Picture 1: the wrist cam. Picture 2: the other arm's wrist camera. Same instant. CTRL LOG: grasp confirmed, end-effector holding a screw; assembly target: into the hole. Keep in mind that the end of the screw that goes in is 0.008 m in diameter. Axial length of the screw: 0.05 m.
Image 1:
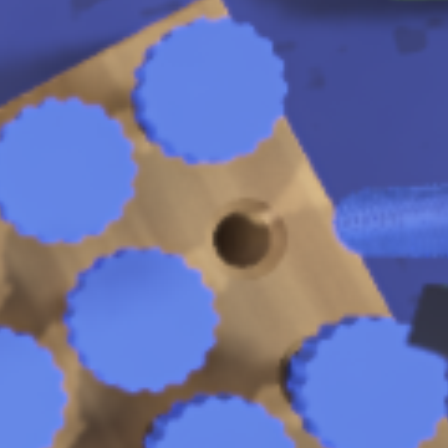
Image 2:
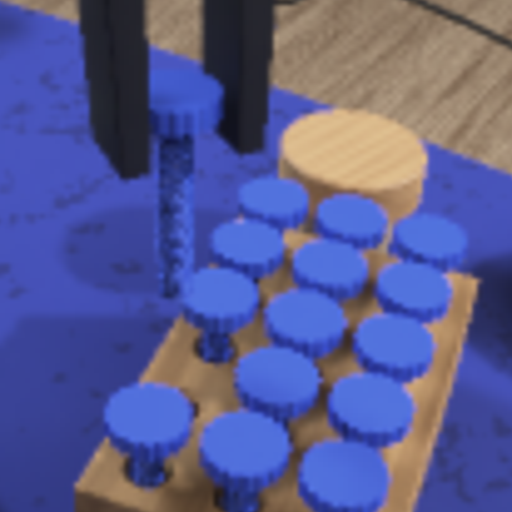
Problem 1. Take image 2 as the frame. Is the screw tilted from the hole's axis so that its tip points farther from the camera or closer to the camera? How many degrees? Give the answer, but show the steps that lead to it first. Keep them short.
If it were straight, the screw would be seen about 51° from end-on
It's seen about 53° from end-on
Its back end leans 53 - 51 = 2° farther from the camera, so its tip points closer to the camera
Final answer: Closer, 2°
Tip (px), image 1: (364, 221)
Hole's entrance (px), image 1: (246, 239)
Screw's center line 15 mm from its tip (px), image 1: (430, 221)
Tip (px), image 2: (176, 291)
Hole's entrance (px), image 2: (183, 405)
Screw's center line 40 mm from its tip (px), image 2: (175, 133)
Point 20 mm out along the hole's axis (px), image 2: (186, 344)
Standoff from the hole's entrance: 35.8 mm
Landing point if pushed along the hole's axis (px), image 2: (173, 405)
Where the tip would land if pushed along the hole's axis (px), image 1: (257, 225)
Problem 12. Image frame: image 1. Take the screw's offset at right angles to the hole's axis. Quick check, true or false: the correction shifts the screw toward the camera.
True
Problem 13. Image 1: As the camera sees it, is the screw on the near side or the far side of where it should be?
the far side
